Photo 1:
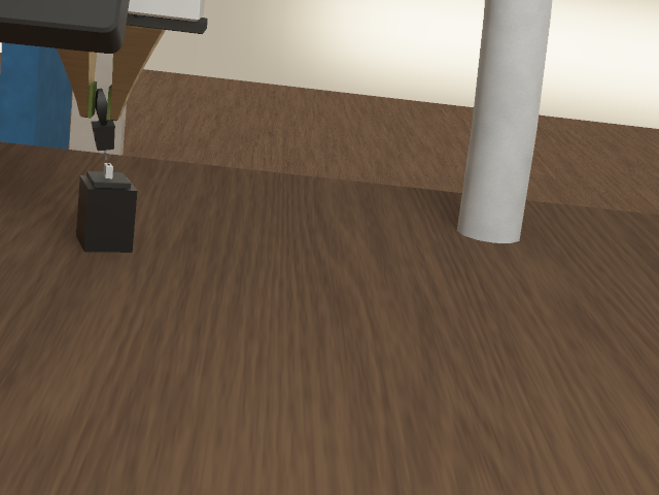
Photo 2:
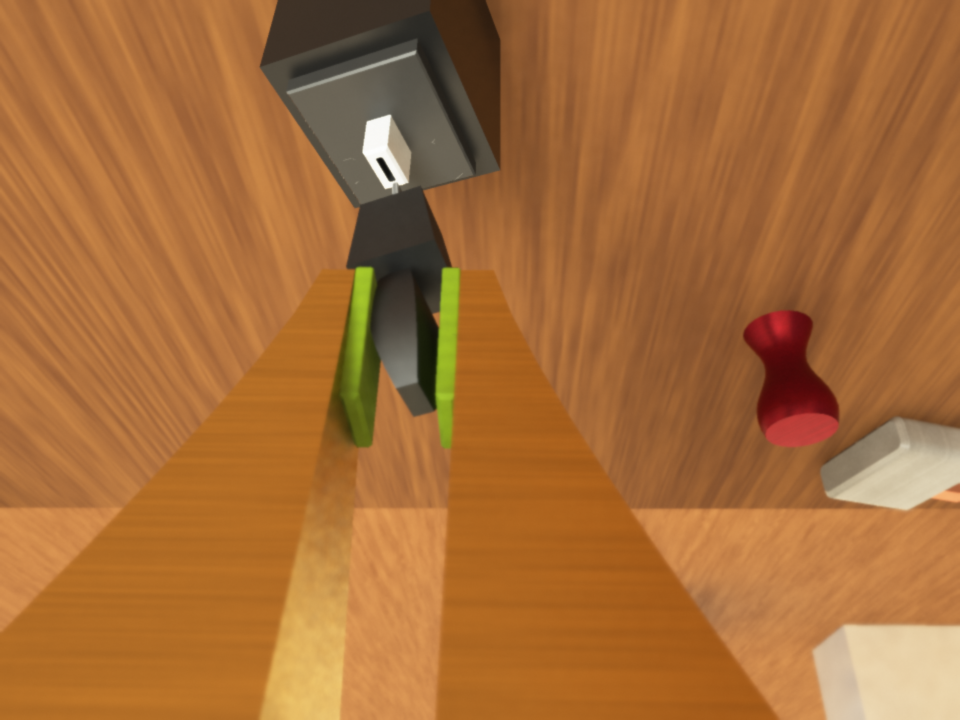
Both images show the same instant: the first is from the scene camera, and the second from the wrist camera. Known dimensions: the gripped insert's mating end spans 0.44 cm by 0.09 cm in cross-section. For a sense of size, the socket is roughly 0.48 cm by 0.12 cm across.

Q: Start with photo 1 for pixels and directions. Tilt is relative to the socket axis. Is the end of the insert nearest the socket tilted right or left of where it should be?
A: right
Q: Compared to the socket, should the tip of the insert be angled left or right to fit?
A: Left.
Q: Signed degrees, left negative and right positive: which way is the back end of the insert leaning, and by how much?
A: -8°
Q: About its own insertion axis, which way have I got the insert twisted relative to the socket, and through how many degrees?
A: Clockwise, through 4 degrees.
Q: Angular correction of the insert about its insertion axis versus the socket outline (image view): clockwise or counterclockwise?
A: counterclockwise
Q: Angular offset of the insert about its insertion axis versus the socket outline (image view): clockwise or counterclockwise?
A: clockwise
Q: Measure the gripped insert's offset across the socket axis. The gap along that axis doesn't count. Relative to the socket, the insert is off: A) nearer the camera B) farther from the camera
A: B
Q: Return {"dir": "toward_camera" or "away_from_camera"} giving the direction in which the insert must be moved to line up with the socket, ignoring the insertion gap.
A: {"dir": "toward_camera"}
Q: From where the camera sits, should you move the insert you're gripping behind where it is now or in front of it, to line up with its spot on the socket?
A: In front
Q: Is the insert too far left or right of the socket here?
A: left
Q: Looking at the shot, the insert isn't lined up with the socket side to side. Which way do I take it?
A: Right
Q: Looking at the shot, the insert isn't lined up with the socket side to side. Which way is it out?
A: Left
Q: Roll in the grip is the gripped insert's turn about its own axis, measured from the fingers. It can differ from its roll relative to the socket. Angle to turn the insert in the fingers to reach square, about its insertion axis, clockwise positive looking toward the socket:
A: +16°
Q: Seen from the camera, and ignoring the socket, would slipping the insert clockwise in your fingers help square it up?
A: Yes
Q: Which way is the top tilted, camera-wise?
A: Toward the camera.
